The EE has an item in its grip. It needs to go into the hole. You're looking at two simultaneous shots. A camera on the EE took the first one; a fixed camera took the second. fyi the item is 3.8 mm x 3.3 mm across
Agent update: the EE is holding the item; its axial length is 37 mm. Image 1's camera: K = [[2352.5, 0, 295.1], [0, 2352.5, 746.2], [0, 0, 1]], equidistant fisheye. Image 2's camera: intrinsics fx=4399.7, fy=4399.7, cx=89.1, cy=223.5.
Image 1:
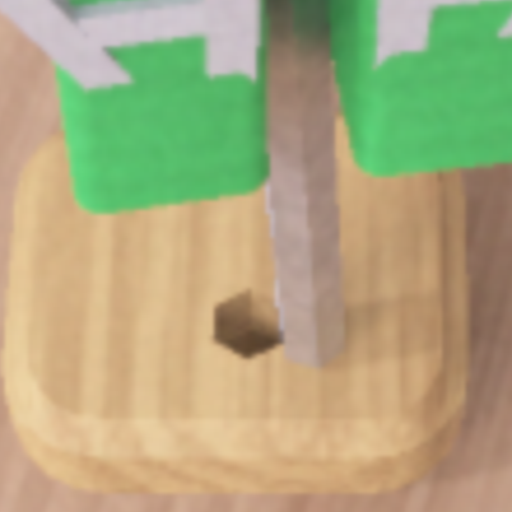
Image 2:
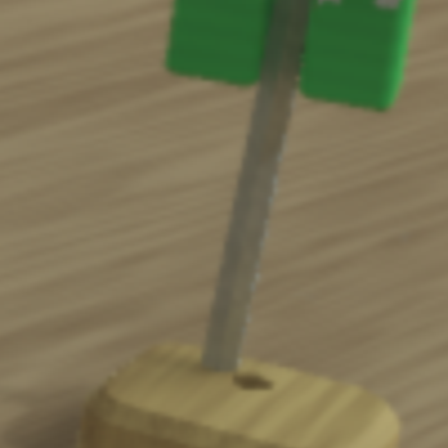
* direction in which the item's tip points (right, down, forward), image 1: [0.04, 0.33, 0.94]

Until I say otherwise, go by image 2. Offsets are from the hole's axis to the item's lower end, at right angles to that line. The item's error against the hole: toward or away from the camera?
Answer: Away

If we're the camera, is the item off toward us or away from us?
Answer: away from us
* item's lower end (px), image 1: x=313, y=341

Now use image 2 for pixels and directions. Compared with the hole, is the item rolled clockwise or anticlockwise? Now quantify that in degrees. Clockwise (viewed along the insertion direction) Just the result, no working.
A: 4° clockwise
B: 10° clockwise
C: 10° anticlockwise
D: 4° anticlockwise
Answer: C

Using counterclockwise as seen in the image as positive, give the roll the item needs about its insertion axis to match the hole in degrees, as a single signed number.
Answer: -10
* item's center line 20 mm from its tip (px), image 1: x=297, y=137
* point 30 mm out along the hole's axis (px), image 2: x=305, y=64
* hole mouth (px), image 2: x=250, y=381
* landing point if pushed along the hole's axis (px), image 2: x=218, y=368
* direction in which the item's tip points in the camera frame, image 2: [-0.18, 0.94, 0.30]

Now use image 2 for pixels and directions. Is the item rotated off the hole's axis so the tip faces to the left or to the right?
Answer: left
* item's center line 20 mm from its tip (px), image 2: x=262, y=158
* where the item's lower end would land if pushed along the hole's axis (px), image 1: x=313, y=343
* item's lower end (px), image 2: x=218, y=366
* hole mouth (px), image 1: x=249, y=323

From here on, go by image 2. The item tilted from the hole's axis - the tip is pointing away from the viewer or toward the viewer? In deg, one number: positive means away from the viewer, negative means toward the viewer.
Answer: 0
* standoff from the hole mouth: 0.2 mm
